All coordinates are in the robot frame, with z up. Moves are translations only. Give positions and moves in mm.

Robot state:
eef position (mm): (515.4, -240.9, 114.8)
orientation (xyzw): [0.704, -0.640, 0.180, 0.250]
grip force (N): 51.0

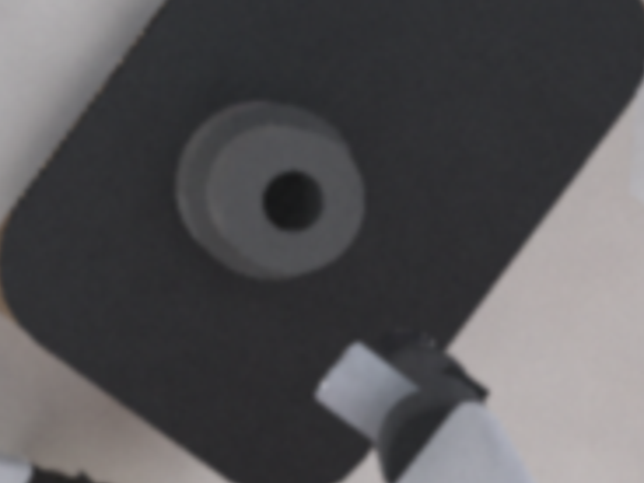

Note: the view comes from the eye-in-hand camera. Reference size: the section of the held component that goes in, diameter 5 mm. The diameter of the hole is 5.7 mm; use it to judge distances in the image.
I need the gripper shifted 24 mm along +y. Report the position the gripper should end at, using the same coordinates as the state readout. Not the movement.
(515.4, -216.9, 114.8)
